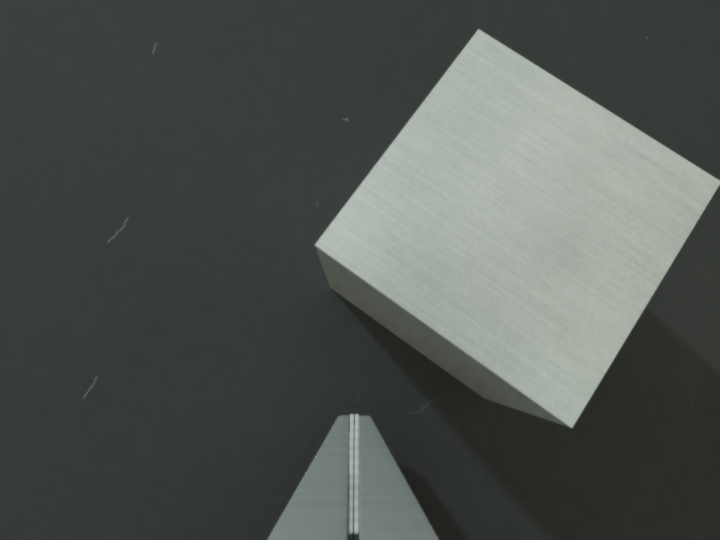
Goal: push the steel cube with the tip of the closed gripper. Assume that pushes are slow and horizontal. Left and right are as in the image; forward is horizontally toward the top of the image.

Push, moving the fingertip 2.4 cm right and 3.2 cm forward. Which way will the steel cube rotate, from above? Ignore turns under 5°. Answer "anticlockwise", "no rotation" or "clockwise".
no rotation

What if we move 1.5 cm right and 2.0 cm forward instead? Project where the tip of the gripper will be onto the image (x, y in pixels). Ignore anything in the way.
[411, 343]
